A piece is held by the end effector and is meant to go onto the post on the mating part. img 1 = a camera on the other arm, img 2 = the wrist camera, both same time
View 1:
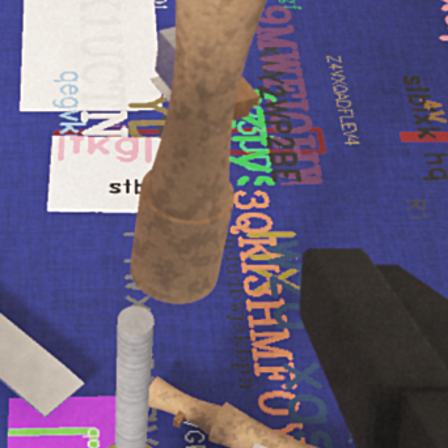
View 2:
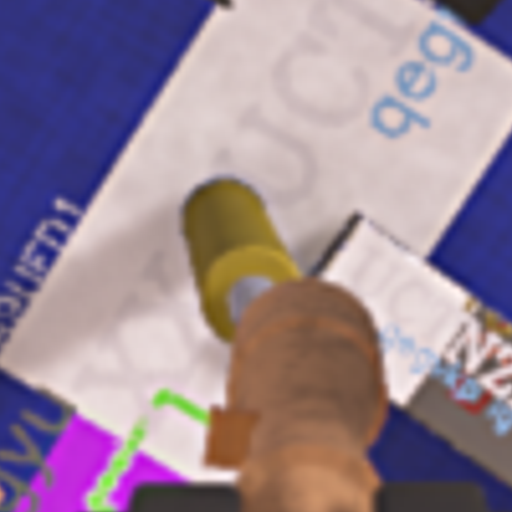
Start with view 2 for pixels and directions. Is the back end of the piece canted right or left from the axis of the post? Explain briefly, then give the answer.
Leading end at (307, 349)
30 mm back along its center line: (307, 441)
If it were straight, that would be at (344, 433)
The difference has a component of 37.5 px left
At about 13.4 px/mm, that's 37.5 / 13.4 = 2.8 mm
Its back end leans asin(2.8 / 30) = 5° that way, so its leading end points right
So: Left
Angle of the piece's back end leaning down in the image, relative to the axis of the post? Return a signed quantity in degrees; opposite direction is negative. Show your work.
Leading end at (307, 349)
30 mm back along its center line: (307, 441)
If it were straight, that would be at (344, 433)
The difference has a component of 7.4 px down in the image
At about 13.02 px/mm, that's 7.4 / 13.02 = 0.6 mm
Its back end leans asin(0.6 / 30) = 1° that way, so its leading end points up in the image
So: 1
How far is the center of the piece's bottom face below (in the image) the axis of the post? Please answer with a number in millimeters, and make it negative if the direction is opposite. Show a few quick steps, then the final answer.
Leading end at (307, 349), post at (286, 391)
Gap along the axis ≈ 22.2 mm
Pushed straight on, it lands at (286, 303)
Its miss has a component of 88.0 px up in the image
Scale that way ≈ 9.77 px/mm
Offset = 88.0 / 9.77 = 9.0 mm
So: -9.0
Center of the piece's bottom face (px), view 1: (173, 272)
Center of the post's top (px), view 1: (135, 320)
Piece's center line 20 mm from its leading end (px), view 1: (190, 173)
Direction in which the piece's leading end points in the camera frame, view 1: [-0.08, 0.67, 0.74]
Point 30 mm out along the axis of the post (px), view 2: (315, 470)
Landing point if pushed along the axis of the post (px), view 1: (167, 356)
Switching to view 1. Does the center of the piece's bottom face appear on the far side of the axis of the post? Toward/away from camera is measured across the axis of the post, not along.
No
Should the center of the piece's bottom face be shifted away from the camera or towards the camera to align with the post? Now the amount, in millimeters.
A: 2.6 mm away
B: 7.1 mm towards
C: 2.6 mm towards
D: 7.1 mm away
D
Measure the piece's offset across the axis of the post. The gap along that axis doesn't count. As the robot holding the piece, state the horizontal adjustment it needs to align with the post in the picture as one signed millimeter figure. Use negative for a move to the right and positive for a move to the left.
+5.6 mm
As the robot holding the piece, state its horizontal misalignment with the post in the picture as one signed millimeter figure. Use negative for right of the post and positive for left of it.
-5.6 mm
